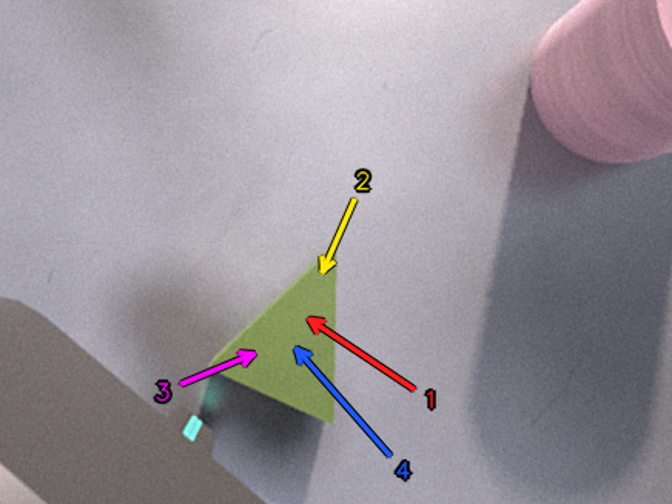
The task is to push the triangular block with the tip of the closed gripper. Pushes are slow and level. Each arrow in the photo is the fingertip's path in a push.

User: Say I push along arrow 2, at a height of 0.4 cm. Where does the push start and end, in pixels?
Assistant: From (354, 200) to (322, 271)

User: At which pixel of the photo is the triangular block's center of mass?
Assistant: (292, 340)

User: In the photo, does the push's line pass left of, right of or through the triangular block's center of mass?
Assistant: Through it

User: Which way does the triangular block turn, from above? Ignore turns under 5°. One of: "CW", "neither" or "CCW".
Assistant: neither
